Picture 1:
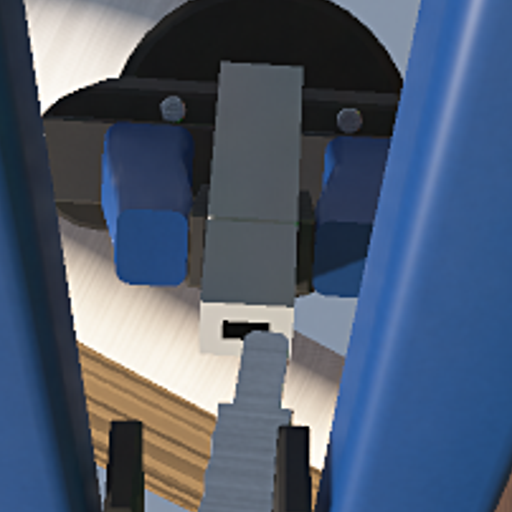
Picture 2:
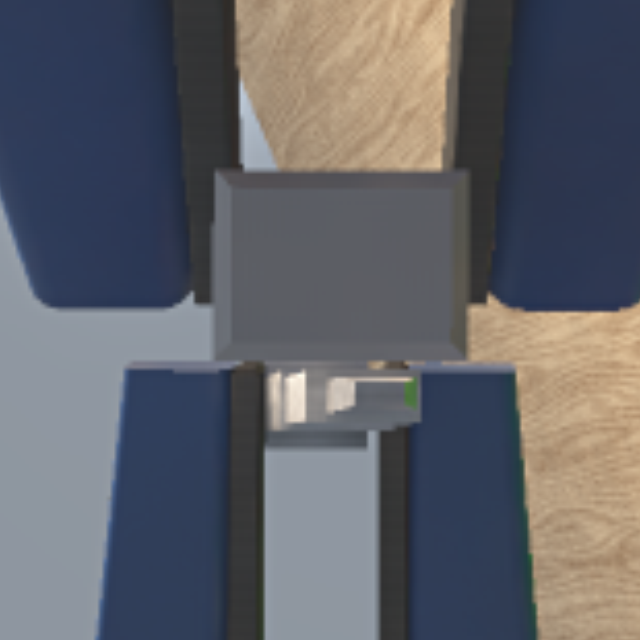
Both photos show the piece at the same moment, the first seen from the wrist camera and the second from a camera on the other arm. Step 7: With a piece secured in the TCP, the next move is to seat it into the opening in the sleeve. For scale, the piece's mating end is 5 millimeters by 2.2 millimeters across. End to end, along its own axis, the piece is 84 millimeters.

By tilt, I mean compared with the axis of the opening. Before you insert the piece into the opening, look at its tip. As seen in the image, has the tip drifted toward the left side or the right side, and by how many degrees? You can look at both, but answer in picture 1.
The right side, 4.1 degrees
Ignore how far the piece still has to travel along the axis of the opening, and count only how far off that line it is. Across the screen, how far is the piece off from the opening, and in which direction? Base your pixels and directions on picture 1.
2.6 mm to the right
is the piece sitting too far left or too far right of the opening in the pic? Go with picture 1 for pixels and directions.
too far right
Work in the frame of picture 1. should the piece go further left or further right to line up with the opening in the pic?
further left
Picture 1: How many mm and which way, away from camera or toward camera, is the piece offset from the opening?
9.2 mm toward the camera.
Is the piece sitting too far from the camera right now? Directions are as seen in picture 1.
No
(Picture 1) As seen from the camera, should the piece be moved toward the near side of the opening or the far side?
far
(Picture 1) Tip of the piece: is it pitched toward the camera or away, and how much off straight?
Away, 4.4°
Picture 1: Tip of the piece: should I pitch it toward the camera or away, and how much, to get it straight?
Toward, 4.4°
